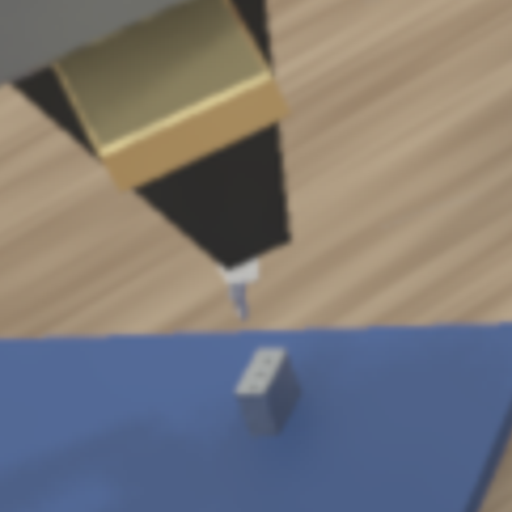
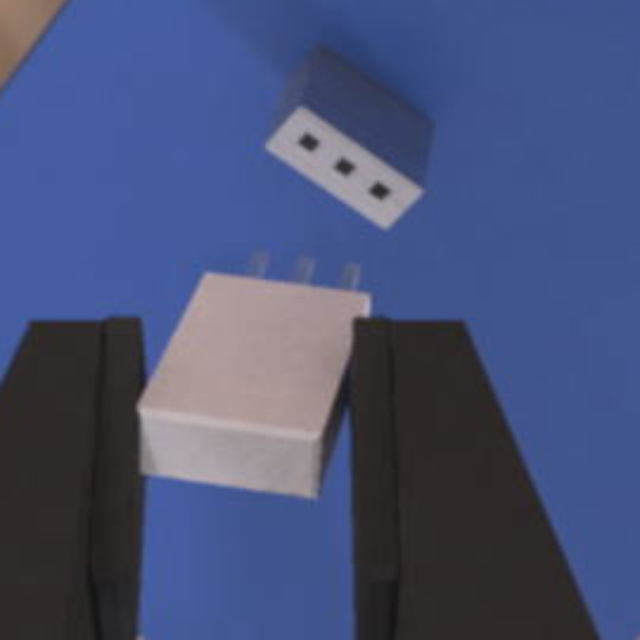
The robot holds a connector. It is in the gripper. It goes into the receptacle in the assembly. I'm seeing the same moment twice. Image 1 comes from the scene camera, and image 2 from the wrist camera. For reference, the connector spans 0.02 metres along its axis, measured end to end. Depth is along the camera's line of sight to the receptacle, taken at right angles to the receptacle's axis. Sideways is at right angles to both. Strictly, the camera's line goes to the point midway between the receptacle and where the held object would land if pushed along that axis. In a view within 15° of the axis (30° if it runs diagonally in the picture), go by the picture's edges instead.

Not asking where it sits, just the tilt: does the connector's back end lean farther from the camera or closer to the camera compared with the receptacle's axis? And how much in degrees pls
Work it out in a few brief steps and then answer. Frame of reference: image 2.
Tip at [306, 263]
20 mm back along its center line: [228, 451]
If it were straight, that would be at [239, 525]
The difference has a component of 61.7 px closer to the camera
At about 14.86 px/mm, that's 61.7 / 14.86 = 4.2 mm
Its back end leans asin(4.2 / 20) = 12° that way, so its tip points farther from the camera
Final answer: closer, 12°
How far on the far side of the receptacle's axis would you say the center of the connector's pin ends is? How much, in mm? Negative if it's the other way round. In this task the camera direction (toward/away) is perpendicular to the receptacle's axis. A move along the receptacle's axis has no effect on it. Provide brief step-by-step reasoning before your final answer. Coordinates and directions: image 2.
Image 2: tip at [306, 263], receptacle at [344, 169]
Image 1: tip at [238, 309], receptacle at [260, 371]
Let g be the gap along the axis, d the offset away from image 2's camera, and s the offset to the right in image 2
s ≈ -0.7 mm
In image 2 it looks 5.4 mm out along the axis: 0.6 g + 0.8 d = 5.4
In image 1 it looks 8.0 mm out along the axis: 0.83 g + 0.06 d - 0.55 s = 8.0
Solving: g = 9.2 mm, d = -0.1 mm
Final answer: -0.1
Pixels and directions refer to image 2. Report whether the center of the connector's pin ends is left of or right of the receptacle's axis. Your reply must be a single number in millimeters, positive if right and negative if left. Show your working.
Tip at [306, 263], receptacle at [344, 169]
Gap along the axis ≈ 9.1 mm
Pushed straight in, it lands at [331, 165]
Its miss has a component of 12.7 px left
Scale that way ≈ 17.44 px/mm
Offset = 12.7 / 17.44 = 0.7 mm
Final answer: -0.7
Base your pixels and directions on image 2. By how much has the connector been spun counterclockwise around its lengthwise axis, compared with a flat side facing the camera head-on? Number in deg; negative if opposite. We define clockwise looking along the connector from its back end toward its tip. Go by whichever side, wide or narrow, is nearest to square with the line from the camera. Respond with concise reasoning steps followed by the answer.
Across its tip, its midline runs from [254, 257] to [359, 270]
Square to the camera, that would run from [257, 242] to [356, 284]
So it's rolled about 17° counterclockwise
Final answer: 17
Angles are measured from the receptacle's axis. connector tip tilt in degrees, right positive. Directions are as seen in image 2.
4
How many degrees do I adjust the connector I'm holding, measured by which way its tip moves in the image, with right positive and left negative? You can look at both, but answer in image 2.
-4°
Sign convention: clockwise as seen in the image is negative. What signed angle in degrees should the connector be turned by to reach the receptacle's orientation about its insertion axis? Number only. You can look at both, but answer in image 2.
-34
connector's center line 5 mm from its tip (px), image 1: [235, 272]
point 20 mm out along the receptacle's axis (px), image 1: [211, 239]
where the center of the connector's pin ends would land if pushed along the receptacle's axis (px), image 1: [260, 368]
